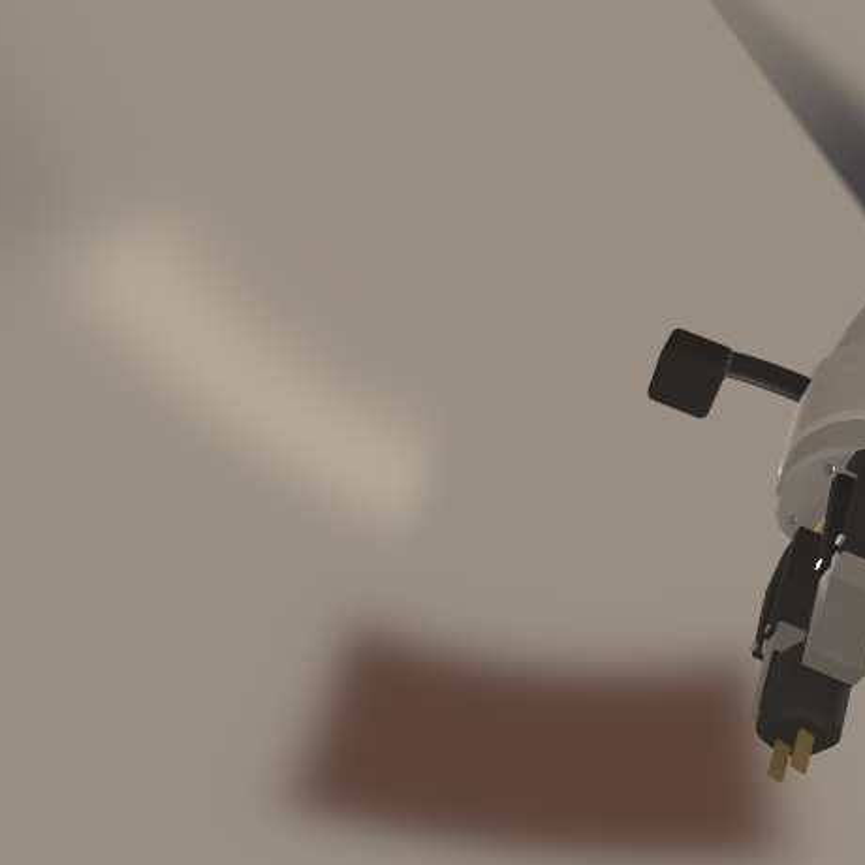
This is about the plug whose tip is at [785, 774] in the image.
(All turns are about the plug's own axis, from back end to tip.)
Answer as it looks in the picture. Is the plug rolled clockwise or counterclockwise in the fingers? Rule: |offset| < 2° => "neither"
clockwise
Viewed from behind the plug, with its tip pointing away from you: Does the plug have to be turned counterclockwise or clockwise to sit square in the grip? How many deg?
clockwise, 13°
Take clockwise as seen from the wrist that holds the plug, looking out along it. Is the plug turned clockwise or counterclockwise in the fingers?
counterclockwise
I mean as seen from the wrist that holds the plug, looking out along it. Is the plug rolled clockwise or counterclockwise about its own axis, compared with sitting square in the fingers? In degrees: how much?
counterclockwise, 13°
